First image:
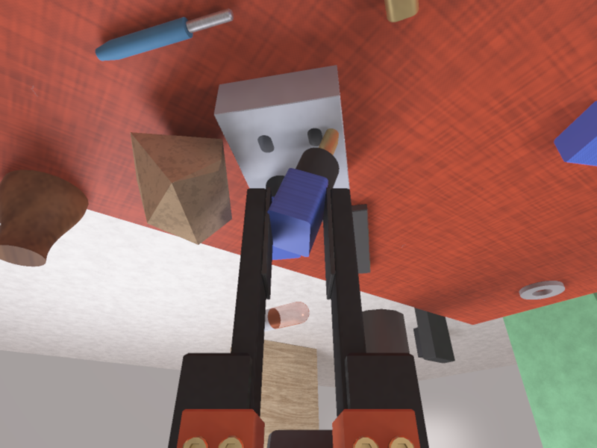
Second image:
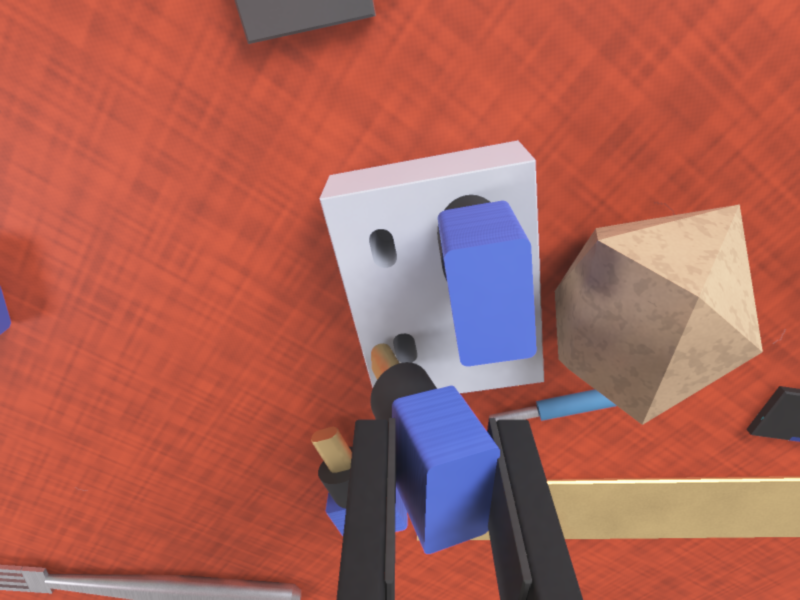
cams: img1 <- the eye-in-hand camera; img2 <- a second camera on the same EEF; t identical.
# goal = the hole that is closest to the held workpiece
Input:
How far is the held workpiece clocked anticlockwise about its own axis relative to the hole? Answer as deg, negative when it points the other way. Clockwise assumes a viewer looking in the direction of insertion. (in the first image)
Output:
-10
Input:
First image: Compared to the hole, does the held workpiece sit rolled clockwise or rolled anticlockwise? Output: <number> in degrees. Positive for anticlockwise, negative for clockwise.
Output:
-10
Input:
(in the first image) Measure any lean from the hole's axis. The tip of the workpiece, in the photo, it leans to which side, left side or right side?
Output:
right
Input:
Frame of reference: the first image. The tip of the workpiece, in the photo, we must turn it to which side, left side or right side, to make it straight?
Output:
left
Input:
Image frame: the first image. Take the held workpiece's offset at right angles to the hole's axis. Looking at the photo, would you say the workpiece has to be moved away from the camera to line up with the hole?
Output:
Yes
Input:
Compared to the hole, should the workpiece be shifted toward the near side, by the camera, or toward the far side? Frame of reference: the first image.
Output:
Toward the far side, 1.2 mm.
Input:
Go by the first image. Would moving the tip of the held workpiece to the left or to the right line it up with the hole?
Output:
Left
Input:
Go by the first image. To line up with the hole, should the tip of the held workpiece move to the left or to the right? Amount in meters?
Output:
Left, 0.0074 m
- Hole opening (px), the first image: (315, 137)
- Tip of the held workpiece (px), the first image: (332, 137)
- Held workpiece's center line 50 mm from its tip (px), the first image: (291, 230)
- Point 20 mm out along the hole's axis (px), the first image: (316, 172)
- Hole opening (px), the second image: (405, 348)
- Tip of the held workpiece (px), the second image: (380, 358)
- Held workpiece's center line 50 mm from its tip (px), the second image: (456, 495)
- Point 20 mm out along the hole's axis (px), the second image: (405, 395)
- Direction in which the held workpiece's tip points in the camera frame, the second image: [-0.34, -0.47, 0.82]
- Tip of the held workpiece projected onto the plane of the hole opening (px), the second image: (380, 354)
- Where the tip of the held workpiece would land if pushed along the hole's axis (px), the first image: (331, 134)
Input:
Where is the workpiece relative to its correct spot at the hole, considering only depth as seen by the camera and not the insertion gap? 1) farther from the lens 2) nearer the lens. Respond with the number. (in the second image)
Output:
1
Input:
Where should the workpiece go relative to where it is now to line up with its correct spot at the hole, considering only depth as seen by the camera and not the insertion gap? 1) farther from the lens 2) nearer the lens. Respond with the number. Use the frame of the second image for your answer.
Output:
2
